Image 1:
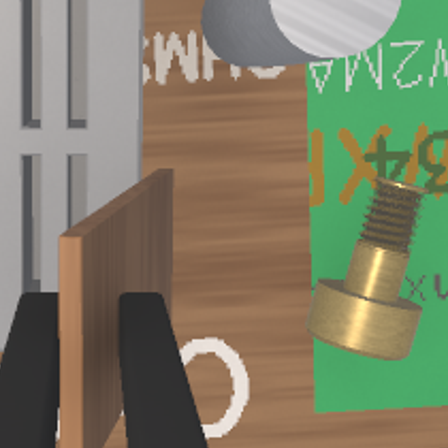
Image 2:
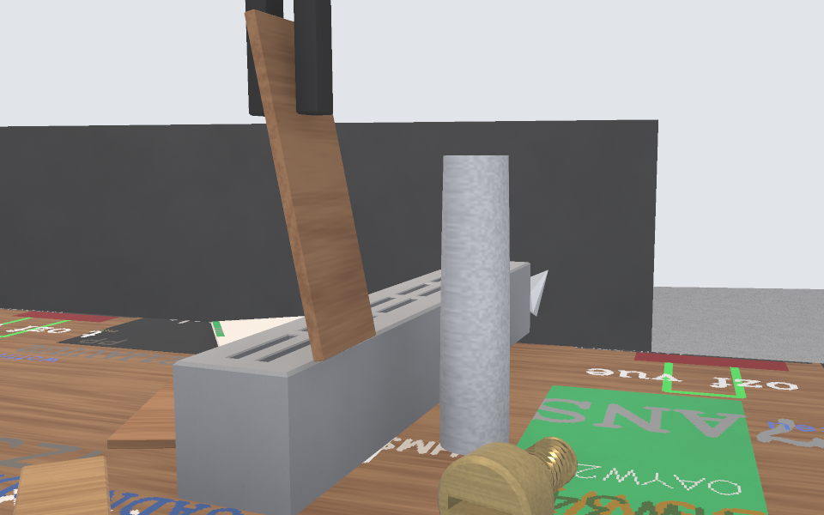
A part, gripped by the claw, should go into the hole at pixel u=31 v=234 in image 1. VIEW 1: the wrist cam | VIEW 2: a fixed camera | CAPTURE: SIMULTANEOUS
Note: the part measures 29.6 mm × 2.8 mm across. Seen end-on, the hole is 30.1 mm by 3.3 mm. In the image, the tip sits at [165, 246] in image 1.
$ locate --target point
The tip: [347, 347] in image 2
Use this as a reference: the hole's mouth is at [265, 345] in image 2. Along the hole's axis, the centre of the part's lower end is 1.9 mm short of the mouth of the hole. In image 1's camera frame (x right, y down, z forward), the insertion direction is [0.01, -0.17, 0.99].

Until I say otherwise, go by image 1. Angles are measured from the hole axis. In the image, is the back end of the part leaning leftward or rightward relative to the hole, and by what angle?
Leftward, 11°
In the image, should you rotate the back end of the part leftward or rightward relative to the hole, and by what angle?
Rightward, 11°
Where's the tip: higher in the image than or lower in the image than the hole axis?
lower
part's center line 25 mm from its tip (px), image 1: [145, 270]
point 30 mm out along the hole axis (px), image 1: [22, 261]
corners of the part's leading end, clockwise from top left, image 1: [158, 168], [173, 168], [171, 322], [157, 322]
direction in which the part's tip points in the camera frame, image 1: [0.20, -0.17, 0.96]
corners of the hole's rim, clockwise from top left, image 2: [226, 357], [288, 334], [299, 334], [237, 358]
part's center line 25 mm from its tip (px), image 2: [327, 250]
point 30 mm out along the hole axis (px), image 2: [262, 233]
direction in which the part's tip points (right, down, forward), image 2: [0.19, 0.98, 0.04]
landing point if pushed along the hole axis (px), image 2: [347, 355]
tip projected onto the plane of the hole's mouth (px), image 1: [164, 244]
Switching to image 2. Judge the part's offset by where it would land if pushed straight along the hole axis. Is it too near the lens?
Yes
